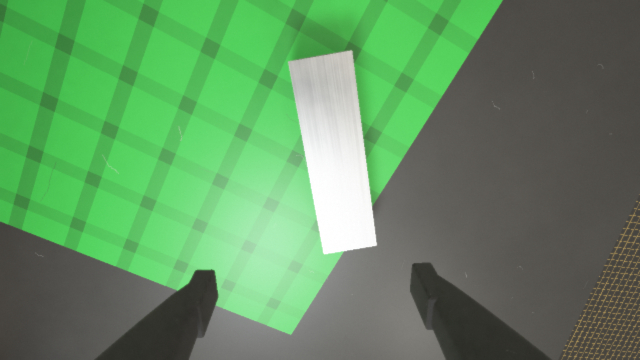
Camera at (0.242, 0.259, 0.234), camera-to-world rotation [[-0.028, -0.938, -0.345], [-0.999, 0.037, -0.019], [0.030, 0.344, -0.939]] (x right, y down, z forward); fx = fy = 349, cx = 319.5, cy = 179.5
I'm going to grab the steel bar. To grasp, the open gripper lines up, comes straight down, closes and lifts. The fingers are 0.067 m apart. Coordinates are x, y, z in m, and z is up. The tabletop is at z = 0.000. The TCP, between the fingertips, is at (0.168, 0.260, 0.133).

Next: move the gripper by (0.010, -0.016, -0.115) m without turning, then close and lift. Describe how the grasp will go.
It's held firmly, and lifts cleanly.

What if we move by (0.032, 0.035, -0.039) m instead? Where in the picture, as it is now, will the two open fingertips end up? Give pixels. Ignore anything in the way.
(146, 165) and (307, 161)

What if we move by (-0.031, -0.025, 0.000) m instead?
(295, 348) and (471, 342)
